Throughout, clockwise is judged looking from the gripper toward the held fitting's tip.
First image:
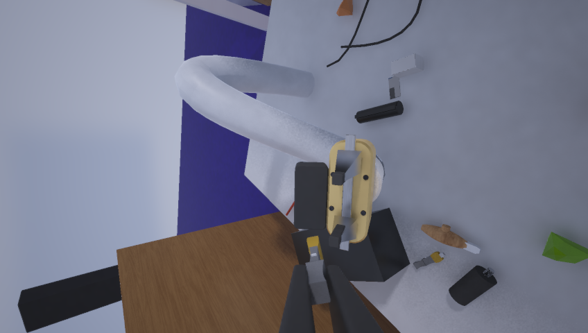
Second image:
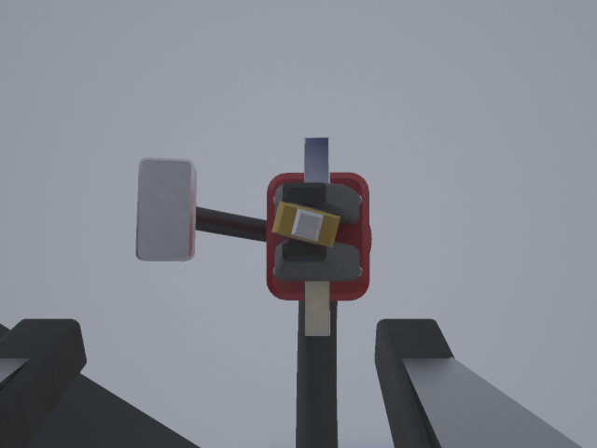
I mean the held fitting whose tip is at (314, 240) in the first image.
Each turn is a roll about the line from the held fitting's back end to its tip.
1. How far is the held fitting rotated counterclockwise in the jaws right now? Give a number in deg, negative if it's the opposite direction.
14
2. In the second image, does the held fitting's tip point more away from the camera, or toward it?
toward
